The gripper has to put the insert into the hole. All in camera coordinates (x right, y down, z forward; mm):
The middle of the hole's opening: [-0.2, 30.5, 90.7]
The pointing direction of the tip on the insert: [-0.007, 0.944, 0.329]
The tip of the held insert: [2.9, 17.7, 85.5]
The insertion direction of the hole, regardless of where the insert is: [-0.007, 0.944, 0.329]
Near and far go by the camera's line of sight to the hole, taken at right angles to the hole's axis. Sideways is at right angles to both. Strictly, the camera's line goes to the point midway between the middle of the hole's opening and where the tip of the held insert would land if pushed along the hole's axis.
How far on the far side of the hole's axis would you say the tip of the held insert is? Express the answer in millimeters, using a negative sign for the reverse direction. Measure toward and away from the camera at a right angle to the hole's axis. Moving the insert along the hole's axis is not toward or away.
-0.6

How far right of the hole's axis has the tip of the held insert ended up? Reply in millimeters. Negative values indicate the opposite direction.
3.0

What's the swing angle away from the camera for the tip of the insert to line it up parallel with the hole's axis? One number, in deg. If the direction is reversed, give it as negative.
0
